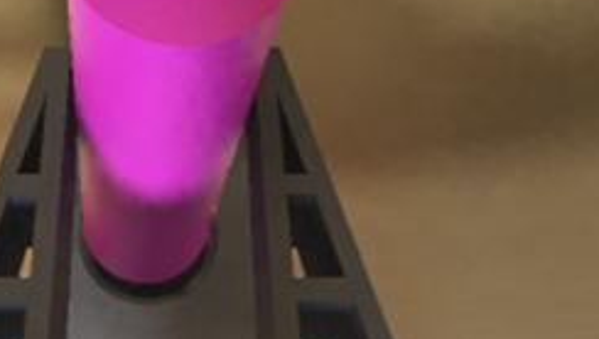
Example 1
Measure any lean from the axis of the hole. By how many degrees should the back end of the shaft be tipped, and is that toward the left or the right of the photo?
3°, toward the left.
